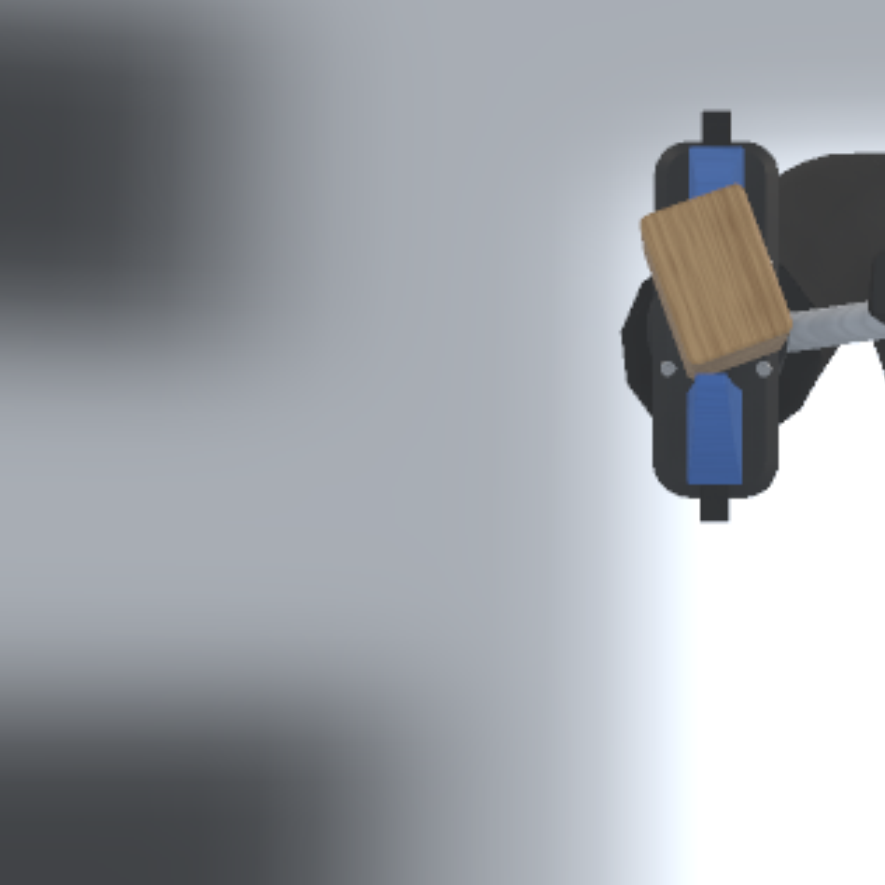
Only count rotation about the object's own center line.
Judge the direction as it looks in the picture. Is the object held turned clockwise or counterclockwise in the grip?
counterclockwise
